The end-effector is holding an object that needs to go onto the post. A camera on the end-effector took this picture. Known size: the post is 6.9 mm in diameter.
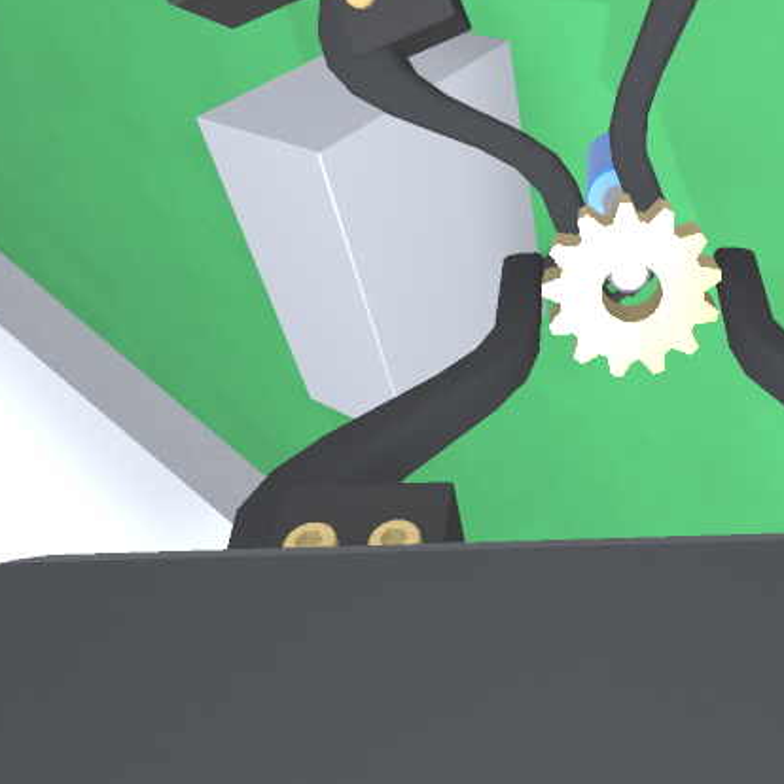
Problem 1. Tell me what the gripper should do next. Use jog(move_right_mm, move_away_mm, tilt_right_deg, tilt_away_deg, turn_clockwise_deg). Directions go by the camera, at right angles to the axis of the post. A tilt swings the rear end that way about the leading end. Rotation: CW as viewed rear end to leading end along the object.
jog(0.1, -0.8, 0, 0, 0)
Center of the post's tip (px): (629, 273)
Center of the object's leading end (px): (629, 278)
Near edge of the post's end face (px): (626, 256)
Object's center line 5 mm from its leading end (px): (630, 287)
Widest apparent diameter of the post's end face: 35 px
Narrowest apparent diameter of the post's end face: 33 px
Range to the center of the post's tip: 12.9 cm
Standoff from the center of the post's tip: 0.2 mm
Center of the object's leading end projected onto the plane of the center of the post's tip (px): (629, 277)
